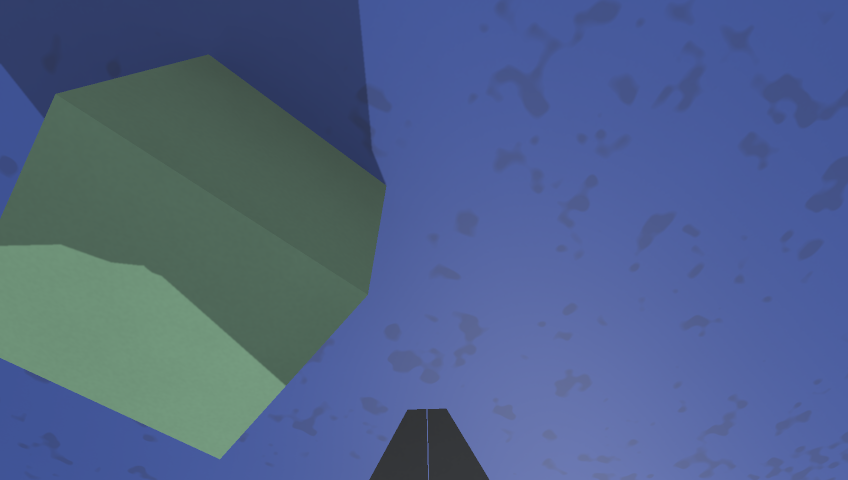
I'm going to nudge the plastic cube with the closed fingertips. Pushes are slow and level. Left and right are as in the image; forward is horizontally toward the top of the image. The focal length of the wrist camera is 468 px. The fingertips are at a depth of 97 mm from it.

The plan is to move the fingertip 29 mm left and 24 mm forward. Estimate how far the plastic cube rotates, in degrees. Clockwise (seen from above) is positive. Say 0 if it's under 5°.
0

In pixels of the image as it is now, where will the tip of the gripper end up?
(267, 329)

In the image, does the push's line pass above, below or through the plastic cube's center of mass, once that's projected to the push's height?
Through it
